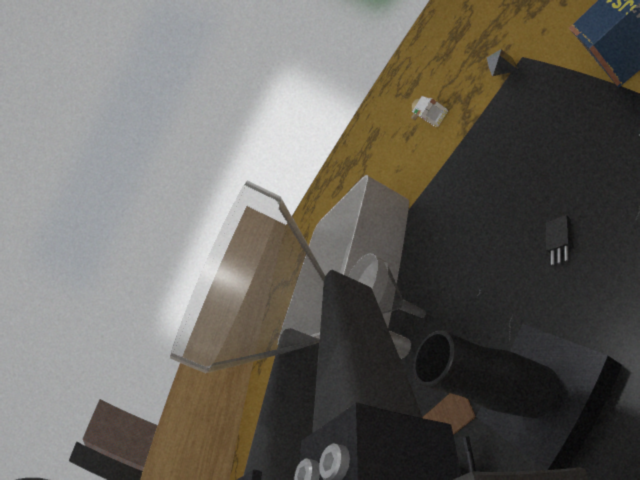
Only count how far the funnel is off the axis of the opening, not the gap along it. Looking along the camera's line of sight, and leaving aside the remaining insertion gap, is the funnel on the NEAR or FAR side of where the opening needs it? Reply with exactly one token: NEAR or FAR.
FAR

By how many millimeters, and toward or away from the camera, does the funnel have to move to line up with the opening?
3.0 mm toward the camera.
